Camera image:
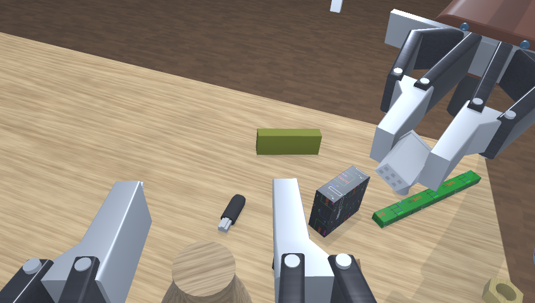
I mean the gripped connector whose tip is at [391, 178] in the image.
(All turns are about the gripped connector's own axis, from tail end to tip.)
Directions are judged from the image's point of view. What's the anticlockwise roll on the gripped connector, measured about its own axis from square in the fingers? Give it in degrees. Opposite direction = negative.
-28
